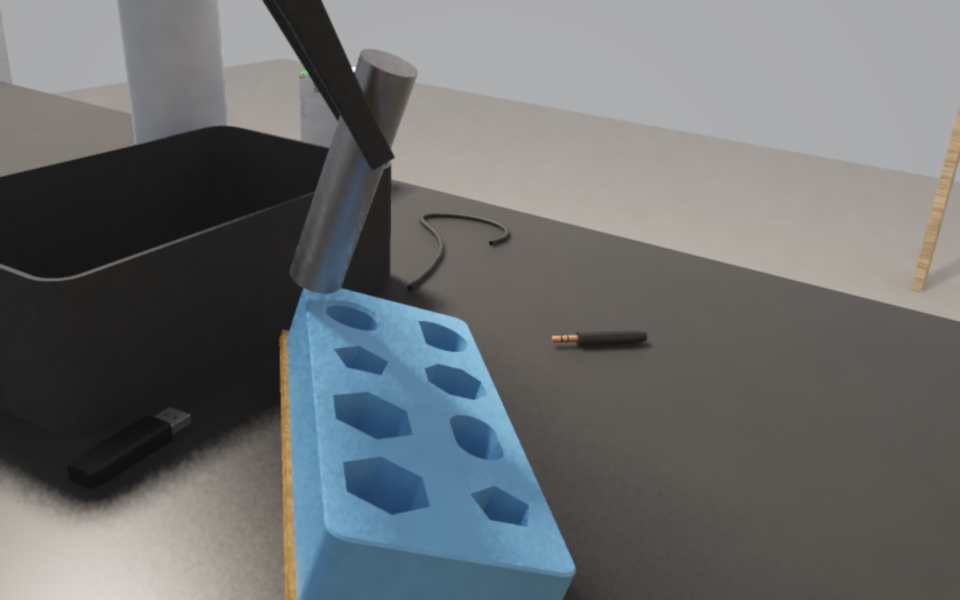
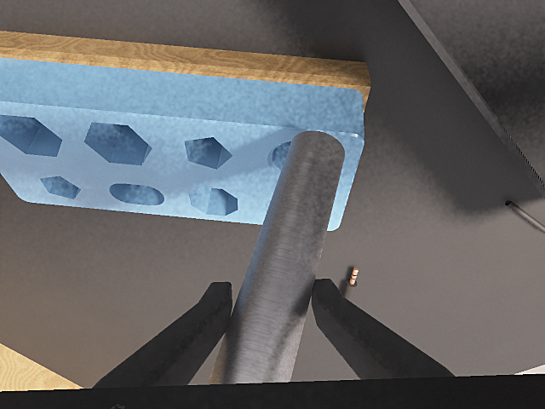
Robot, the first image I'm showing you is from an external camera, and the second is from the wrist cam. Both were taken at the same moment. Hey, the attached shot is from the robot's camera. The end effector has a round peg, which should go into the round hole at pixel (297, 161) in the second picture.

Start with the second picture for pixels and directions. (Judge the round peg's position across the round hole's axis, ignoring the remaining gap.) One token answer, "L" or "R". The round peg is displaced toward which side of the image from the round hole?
R

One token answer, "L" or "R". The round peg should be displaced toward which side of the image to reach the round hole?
L

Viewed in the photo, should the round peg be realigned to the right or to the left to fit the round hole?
Left

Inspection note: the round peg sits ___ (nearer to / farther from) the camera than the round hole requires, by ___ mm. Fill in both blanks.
Nearer to, 19 mm

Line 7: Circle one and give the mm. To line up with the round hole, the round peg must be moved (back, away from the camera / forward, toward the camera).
Back, away from the camera, 19 mm

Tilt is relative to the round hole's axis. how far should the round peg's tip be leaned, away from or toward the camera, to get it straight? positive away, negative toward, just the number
-1.6°

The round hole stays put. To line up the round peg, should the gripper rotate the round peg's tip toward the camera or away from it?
Rotate the tip 1.6° toward the camera.

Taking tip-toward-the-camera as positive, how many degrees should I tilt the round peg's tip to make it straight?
1.6 degrees

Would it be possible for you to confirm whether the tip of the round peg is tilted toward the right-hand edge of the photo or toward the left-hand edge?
It is tilted toward the right-hand edge.

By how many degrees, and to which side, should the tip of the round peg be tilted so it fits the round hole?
10.2° to the left
